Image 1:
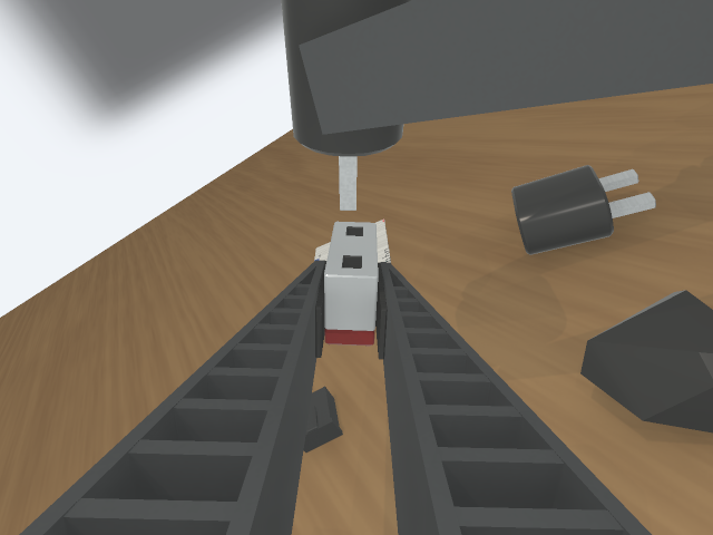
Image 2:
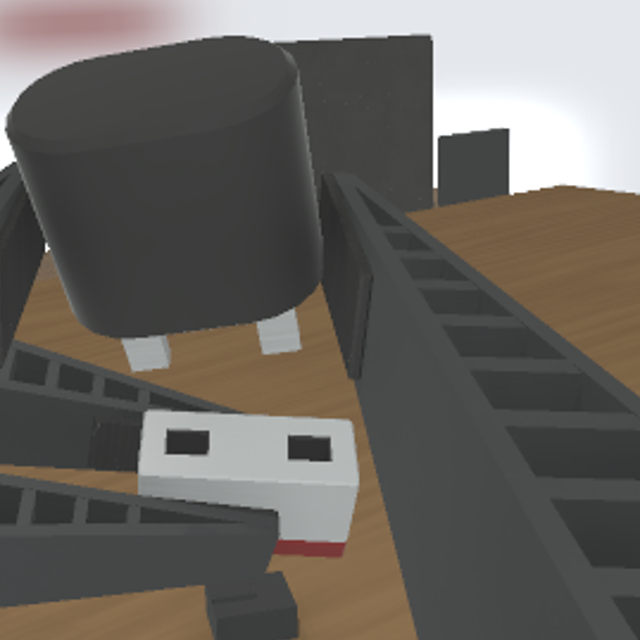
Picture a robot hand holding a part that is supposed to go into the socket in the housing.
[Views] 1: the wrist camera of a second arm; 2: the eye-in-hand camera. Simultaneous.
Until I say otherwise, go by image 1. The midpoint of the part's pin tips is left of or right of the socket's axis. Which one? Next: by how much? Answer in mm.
1.8 mm left
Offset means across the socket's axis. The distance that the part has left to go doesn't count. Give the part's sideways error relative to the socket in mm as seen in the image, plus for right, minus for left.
-1.8 mm
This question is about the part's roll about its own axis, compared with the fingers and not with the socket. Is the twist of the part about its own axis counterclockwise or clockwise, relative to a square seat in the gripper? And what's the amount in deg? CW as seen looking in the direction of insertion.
0°
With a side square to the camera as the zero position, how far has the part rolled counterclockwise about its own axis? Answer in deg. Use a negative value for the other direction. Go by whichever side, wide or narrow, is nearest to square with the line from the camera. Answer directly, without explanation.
-1
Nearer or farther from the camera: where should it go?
farther
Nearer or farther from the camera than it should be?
nearer
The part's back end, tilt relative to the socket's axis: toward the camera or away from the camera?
Toward
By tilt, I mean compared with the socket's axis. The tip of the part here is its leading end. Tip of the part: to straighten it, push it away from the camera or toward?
Toward
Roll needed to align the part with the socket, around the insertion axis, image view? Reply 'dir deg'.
cw 2
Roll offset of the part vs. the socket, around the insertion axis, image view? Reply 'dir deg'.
ccw 2
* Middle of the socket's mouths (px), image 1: (353, 245)
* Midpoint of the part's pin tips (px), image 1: (348, 182)
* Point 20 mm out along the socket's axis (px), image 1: (355, 181)
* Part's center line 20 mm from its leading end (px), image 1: (348, 107)
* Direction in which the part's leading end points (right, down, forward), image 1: [-0.01, 0.76, 0.65]
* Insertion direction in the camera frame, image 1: [-0.03, 0.88, 0.47]
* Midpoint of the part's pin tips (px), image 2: (216, 354)
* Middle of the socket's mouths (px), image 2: (248, 445)
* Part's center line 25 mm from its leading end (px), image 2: (186, 238)
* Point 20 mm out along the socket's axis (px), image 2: (255, 368)
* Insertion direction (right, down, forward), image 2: [-0.03, 0.80, 0.60]
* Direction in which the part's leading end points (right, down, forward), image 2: [0.19, 0.80, 0.57]
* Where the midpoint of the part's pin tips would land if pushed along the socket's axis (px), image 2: (212, 436)
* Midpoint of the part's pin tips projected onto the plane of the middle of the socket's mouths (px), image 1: (347, 254)
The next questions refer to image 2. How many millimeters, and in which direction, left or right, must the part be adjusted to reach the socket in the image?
6.7 mm, right
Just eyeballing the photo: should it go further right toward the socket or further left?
It should go further right.
